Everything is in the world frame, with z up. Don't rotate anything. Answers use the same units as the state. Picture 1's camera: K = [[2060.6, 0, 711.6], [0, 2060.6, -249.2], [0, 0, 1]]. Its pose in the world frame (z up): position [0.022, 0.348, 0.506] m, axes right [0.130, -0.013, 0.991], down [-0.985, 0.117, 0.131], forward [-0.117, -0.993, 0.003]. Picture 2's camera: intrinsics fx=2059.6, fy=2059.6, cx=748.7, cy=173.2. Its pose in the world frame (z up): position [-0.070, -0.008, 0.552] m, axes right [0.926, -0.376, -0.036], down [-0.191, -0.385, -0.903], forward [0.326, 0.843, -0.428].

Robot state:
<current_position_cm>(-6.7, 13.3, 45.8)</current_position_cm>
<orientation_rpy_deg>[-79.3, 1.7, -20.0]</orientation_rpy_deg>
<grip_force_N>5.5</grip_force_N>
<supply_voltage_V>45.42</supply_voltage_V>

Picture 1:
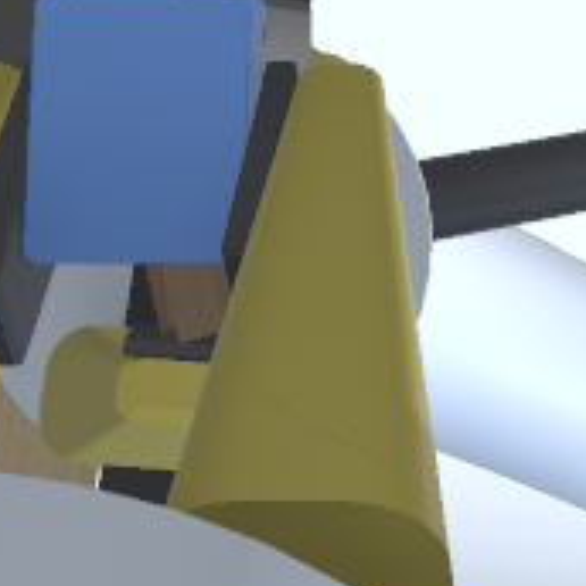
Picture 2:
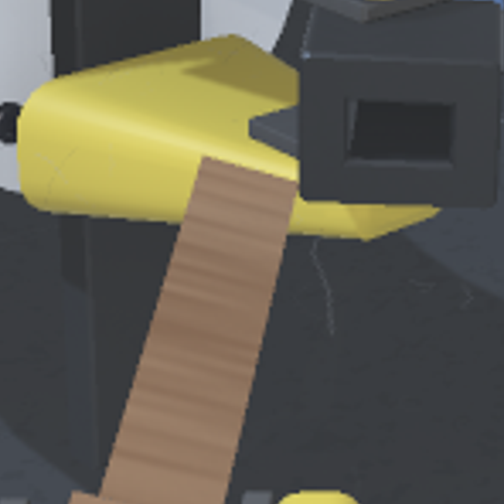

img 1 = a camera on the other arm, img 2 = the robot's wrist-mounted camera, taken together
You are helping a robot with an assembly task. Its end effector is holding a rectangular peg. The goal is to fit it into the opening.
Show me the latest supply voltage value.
45.42 V

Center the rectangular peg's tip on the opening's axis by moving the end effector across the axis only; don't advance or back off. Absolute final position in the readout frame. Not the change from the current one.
(-5.3, 12.9, 45.9)
